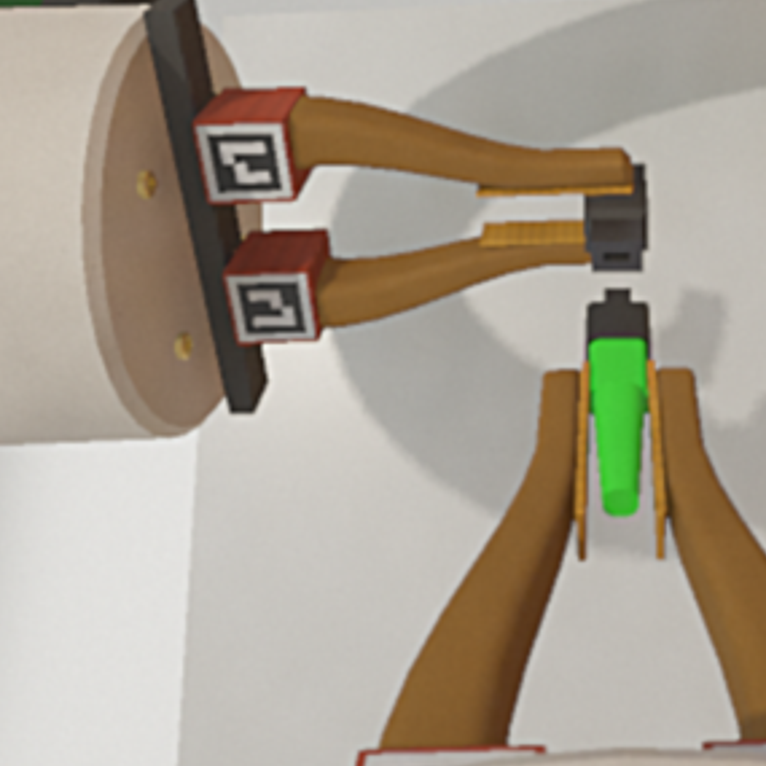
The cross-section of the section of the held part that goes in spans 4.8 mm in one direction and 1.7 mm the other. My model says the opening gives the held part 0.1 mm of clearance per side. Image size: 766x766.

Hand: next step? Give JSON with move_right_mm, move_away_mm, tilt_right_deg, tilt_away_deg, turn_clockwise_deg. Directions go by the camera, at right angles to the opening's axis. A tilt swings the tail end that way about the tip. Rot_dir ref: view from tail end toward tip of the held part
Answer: {"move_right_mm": 0.0, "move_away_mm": 0.0, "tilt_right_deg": 0, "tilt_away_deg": 0, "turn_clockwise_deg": 0}
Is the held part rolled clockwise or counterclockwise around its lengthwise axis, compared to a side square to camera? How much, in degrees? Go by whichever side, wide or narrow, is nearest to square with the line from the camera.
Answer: Can't tell exactly from this view: probably between 12° clockwise and 16° counterclockwise. I'd look again from closer, or from another side.
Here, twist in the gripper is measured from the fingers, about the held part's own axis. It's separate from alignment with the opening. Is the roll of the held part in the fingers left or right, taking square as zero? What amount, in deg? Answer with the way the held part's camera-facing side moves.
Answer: Unclear from this view: somewhere between 19° left and 9° right. I'd look again from closer, or from another side.
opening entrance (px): [616, 257]
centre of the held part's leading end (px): [617, 291]
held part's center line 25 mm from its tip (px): [618, 379]
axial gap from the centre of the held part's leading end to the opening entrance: 12 mm
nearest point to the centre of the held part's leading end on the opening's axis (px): [617, 291]
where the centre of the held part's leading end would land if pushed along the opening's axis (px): [616, 257]
